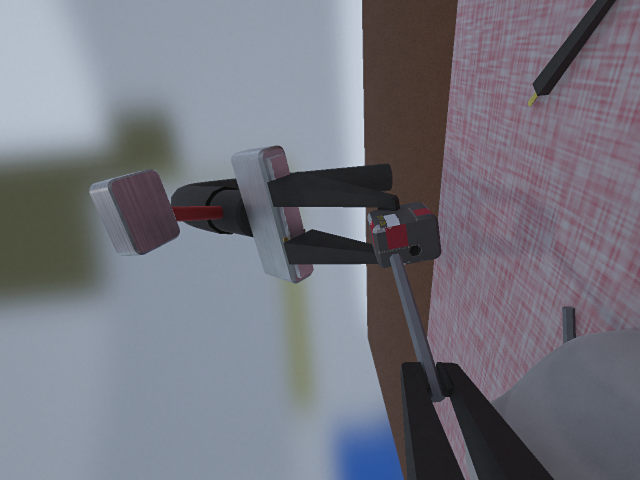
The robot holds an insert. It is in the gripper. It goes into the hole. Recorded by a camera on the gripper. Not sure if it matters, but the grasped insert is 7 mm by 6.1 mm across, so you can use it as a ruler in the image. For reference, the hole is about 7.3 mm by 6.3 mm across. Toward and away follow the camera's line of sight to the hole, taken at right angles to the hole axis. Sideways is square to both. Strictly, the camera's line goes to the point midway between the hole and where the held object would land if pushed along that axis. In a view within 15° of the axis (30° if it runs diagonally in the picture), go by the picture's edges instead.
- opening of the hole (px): [415, 251]
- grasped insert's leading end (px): [395, 257]
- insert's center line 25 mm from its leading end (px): [405, 290]
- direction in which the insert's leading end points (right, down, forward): [-0.05, -0.66, 0.75]
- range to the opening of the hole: 22.2 cm
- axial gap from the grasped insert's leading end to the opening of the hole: 8 mm
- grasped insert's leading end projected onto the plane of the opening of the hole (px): [393, 252]
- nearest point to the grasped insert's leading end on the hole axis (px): [418, 256]
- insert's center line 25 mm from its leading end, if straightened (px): [404, 276]
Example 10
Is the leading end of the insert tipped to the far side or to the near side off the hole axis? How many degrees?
21 degrees to the near side
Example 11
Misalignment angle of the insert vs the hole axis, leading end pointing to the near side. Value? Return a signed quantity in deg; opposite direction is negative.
+21
